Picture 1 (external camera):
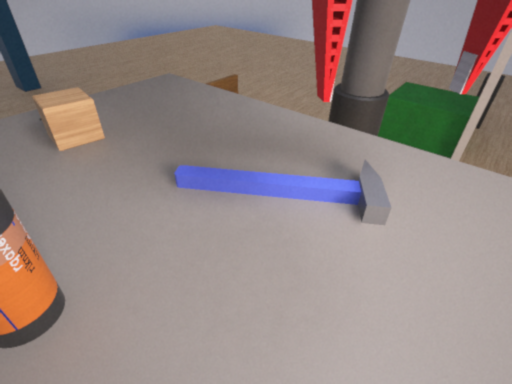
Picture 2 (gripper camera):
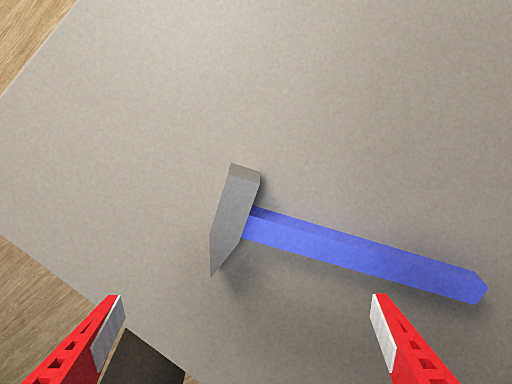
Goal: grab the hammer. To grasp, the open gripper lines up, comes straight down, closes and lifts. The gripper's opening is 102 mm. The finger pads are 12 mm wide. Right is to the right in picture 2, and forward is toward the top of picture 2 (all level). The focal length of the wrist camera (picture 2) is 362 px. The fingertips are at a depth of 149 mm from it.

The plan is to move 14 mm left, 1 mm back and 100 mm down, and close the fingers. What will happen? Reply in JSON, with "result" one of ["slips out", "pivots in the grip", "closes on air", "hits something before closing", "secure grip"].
{"result": "secure grip"}

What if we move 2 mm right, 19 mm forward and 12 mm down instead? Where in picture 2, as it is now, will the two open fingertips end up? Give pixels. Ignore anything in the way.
(131, 251) and (374, 249)

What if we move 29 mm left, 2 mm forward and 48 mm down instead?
(101, 239) and (291, 237)
